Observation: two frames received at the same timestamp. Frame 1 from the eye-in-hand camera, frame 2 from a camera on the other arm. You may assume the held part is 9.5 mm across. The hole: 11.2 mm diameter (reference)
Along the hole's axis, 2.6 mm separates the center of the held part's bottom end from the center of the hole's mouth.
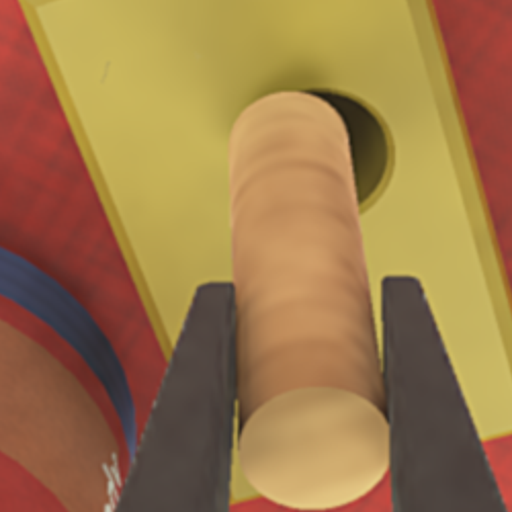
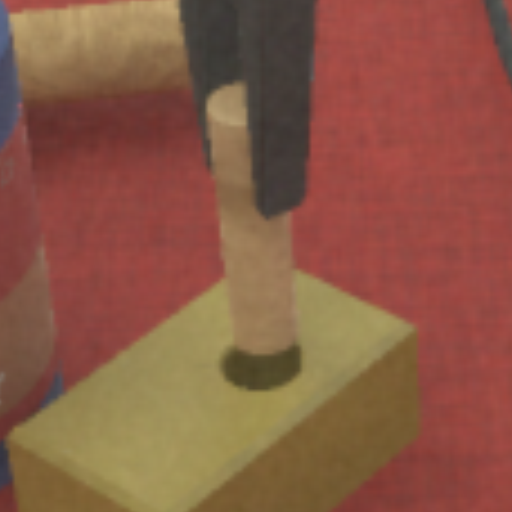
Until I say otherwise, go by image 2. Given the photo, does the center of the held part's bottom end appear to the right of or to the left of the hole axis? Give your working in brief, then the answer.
Tip at [265, 332], hole at [261, 362]
Gap along the axis ≈ 2.6 mm
Pushed straight in, it lands at [266, 346]
Its miss has a component of 6.2 px to the right
Scale that way ≈ 7.1 px/mm
Offset = 6.2 / 7.1 = 0.9 mm
=> right
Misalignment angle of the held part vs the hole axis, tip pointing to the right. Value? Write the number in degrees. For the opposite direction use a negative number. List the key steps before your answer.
Tip at [265, 332]
30 mm back along its center line: [248, 163]
If it were straight, that would be at [252, 156]
The difference has a component of 4.5 px to the left
At about 7.53 px/mm, that's 4.5 / 7.53 = 0.6 mm
Its rear end leans asin(0.6 / 30) = 1° that way, so its tip points to the right
=> 1
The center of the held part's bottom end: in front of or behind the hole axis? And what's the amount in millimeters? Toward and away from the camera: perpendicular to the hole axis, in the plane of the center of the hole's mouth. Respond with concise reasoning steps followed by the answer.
Image 2: tip at [265, 332], hole at [261, 362]
Image 1: tip at [288, 146], hole at [319, 159]
Let g be the gap along the axis, d the offset away from image 2's camera, and s the offset to the right in image 2
s ≈ 0.9 mm
In image 2 it looks 4.1 mm out along the axis: 0.77 g + 0.63 d = 4.1
In image 1 it looks -2.4 mm across the axis (right is positive): -0.85 d + 0.52 s = -2.4
Solving: g = 2.6 mm, d = 3.4 mm
=> 3.4 mm behind
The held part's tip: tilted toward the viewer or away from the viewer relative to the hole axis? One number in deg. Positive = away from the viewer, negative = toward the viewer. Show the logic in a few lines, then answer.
If it were straight, the held part would be seen about 51° from end-on
It's seen about 48° from end-on
Its rear end leans 51 - 48 = 3° toward the viewer, so its tip points away from the viewer
=> 3
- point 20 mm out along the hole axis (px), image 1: [324, 280]
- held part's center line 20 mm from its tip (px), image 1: [299, 279]
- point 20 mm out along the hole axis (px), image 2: [253, 247]
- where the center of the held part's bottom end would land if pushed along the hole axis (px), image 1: [287, 133]
